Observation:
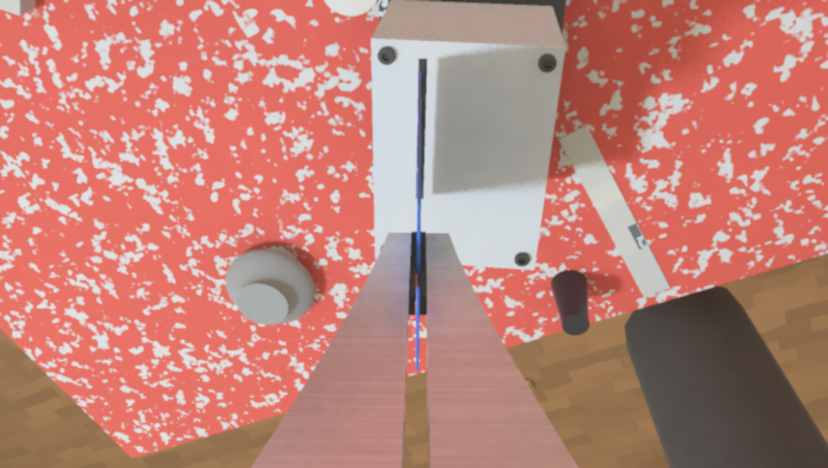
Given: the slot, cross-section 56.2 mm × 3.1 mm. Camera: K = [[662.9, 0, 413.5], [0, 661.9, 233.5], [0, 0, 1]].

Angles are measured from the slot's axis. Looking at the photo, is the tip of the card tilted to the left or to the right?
To the left.

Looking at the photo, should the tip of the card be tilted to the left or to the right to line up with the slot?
To the right.

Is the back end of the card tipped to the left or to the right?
right
